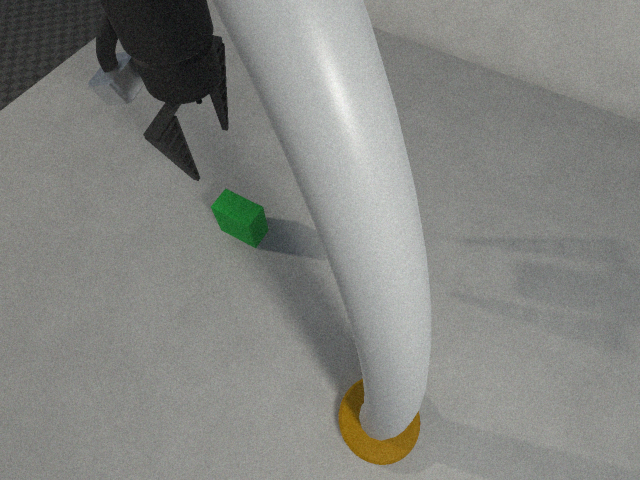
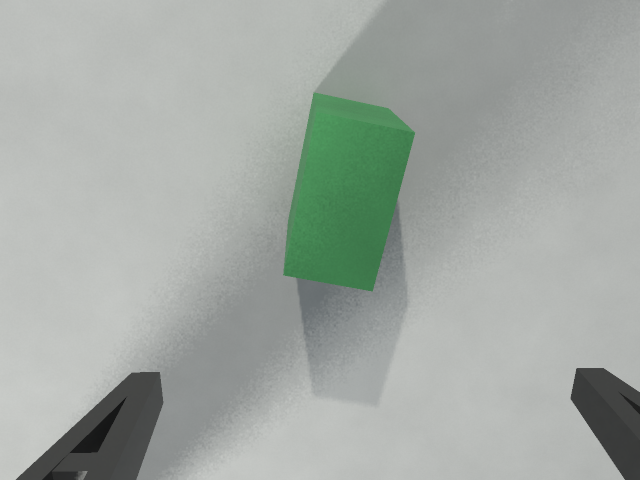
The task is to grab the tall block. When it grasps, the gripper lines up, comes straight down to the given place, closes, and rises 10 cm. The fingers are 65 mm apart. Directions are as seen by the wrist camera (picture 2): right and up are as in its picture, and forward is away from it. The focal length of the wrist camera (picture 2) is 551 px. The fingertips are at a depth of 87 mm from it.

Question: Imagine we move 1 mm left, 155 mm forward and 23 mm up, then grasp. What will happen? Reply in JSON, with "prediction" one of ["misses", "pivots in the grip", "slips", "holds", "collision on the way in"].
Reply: {"prediction": "holds"}

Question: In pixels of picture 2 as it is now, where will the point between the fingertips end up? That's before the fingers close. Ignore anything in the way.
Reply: [335, 239]

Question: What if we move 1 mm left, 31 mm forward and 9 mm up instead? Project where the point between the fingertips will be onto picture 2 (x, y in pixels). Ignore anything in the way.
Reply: [350, 306]
